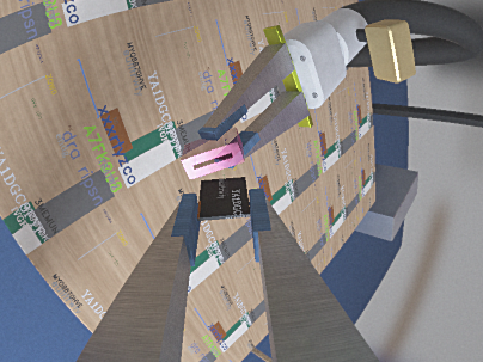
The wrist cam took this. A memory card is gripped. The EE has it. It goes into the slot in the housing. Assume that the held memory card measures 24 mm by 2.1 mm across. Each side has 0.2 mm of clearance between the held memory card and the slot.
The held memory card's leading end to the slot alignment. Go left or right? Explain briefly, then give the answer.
Leading end at (223, 180), slot at (212, 161)
Gap along the axis ≈ 21.5 mm
Pushed straight in, it lands at (223, 161)
Its miss has a component of 10.4 px right
Scale that way ≈ 1.66 px/mm
Offset = 10.4 / 1.66 = 6.3 mm
Answer: left

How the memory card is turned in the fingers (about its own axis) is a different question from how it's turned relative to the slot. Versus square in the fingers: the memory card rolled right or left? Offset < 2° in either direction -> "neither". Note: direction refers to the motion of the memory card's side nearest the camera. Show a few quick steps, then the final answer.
Across its leading end, its midline runs from (201, 181) to (245, 178)
Square in the fingers, that would run from (201, 181) to (245, 178)
So it's rolled about 0°
Answer: neither

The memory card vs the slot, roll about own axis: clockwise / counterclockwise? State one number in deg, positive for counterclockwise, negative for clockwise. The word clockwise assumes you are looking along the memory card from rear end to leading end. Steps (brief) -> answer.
Across its leading end, its midline runs from (201, 181) to (245, 178)
Matched to the slot, that would run from (202, 186) to (244, 173)
So it's rolled about 15° clockwise
Answer: -15

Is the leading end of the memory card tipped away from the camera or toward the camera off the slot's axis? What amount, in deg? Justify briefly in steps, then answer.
If it were straight, the memory card would be seen about 32° from end-on
It's seen about 32° from end-on
Its rear end leans 32 - 32 = 0°
Answer: 0°

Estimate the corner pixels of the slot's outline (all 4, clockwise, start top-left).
(193, 165), (231, 153), (232, 156), (194, 169)

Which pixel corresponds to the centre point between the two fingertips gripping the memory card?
(224, 205)

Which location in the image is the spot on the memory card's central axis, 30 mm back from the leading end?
(223, 214)

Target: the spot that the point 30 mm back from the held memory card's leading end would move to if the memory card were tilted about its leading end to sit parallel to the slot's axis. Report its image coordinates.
(223, 214)

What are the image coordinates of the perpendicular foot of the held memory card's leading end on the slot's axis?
(211, 180)

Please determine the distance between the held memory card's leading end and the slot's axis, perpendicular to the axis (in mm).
6.3 mm
